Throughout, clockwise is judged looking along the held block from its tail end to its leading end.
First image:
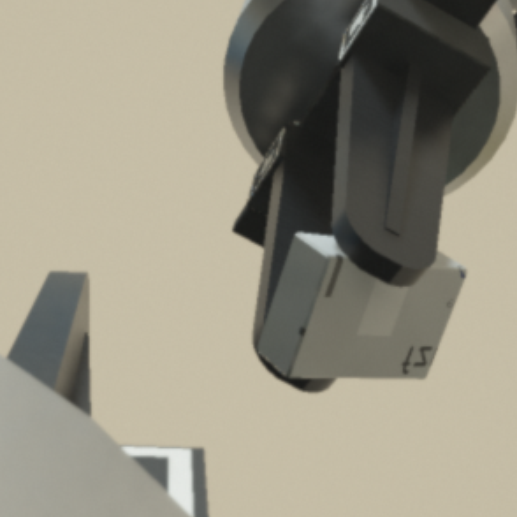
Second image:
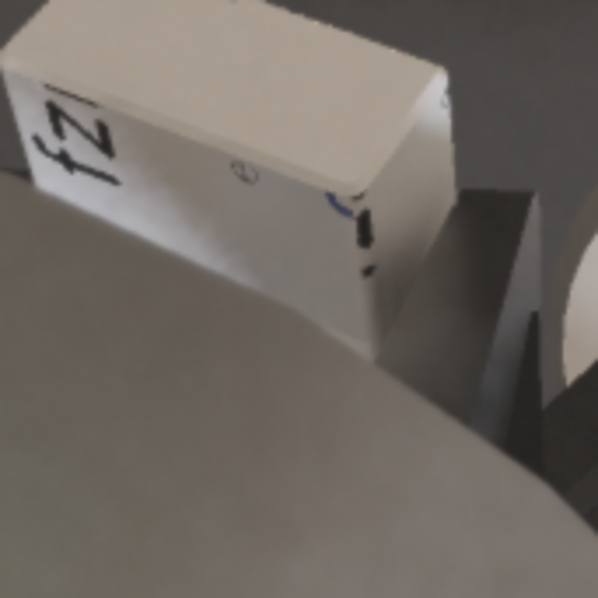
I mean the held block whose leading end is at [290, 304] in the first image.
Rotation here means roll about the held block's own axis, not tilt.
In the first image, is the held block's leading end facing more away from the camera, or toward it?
Toward

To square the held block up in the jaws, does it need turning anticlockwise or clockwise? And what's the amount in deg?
Anticlockwise, 23°
